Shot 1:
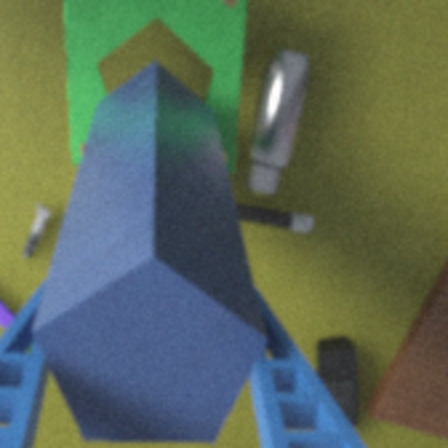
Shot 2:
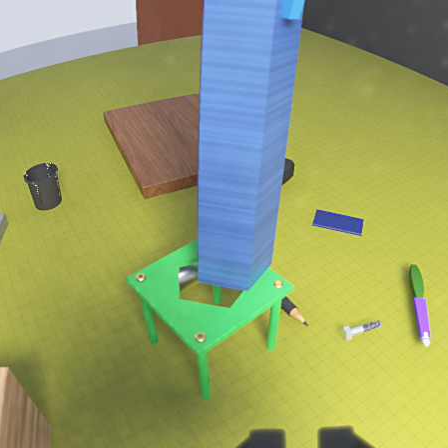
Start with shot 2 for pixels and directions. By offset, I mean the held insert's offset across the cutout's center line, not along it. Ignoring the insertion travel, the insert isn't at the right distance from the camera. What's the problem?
It's too far from the camera.

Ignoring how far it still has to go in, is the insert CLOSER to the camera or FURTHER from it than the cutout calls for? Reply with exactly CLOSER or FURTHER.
FURTHER

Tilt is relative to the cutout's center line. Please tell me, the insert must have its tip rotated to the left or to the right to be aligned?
To the right.

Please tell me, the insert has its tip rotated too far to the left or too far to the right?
Too far to the left.

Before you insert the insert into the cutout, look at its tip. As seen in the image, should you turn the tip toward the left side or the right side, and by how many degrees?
The right side, 2 degrees

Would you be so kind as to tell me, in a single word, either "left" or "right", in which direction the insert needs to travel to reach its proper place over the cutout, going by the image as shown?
left

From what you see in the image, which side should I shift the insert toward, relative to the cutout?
The left

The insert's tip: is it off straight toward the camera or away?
Toward, by 4°.

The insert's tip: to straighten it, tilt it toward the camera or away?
Away, by 4°.

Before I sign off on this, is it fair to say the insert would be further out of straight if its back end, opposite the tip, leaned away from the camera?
Yes
